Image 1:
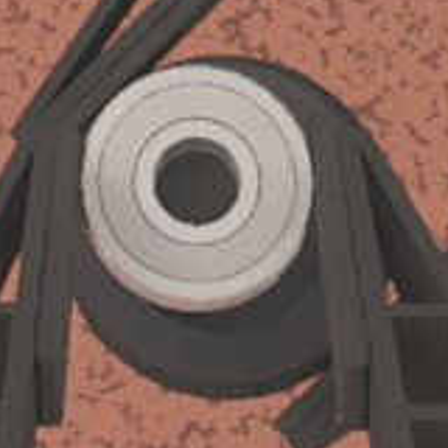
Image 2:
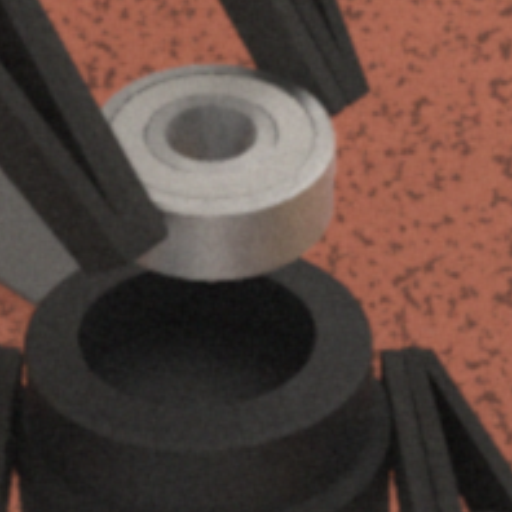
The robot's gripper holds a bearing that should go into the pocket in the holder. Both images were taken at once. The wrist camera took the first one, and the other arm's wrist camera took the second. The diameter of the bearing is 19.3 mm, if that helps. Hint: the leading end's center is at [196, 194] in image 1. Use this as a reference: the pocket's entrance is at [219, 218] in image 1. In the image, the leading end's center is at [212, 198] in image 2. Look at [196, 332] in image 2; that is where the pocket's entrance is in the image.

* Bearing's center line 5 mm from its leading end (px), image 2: [211, 149]
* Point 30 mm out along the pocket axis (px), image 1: [196, 194]
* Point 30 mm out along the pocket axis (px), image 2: [182, 9]
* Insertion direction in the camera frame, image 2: [0.07, 0.91, 0.42]
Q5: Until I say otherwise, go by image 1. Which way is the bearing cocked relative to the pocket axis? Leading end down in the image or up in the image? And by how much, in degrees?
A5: Down, 5 degrees
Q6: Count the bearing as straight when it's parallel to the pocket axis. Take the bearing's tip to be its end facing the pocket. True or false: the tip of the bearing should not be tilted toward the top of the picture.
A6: False
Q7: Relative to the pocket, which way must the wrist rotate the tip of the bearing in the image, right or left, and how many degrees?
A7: Right, 4 degrees
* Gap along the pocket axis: 0.013 m
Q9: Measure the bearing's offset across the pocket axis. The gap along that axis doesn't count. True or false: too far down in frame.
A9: False
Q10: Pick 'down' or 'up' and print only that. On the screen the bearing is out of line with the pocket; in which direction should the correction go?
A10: down
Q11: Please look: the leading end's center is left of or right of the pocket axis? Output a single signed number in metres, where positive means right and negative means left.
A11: -0.001
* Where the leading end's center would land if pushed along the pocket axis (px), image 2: [217, 331]
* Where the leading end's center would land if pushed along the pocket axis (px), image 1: [206, 204]
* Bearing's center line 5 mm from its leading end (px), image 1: [196, 184]
